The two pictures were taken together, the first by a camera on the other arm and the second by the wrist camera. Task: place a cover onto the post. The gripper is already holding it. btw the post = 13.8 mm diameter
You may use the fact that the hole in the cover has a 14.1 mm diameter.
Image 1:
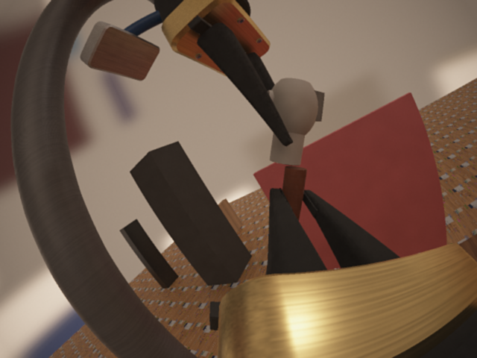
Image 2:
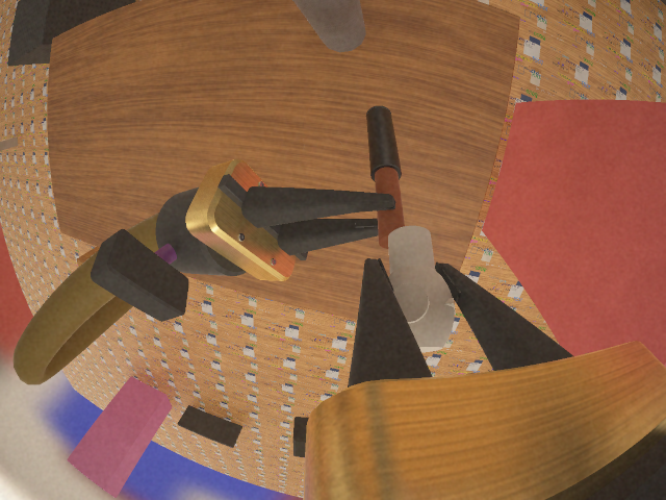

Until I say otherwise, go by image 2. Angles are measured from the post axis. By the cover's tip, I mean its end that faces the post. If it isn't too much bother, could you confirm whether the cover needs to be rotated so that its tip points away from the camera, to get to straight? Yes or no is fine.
Yes
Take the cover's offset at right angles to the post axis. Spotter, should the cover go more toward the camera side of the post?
No
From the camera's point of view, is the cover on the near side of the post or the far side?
The near side.
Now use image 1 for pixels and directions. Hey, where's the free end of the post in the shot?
(296, 168)
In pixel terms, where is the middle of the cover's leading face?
(284, 162)
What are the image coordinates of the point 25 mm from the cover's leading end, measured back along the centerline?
(290, 124)
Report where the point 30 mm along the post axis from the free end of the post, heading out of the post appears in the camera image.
(301, 119)
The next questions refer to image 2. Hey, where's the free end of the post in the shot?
(392, 242)
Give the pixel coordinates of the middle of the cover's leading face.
(409, 236)
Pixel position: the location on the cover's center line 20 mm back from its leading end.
(413, 276)
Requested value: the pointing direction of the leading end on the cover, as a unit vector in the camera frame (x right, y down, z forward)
[0.03, -0.89, 0.45]
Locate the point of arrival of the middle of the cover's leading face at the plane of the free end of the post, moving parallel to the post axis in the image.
(408, 233)
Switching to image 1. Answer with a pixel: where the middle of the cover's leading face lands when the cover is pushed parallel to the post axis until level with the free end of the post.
(284, 164)
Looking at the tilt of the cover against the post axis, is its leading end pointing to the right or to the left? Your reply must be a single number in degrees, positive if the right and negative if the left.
-3
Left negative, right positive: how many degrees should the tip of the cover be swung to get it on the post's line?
3°
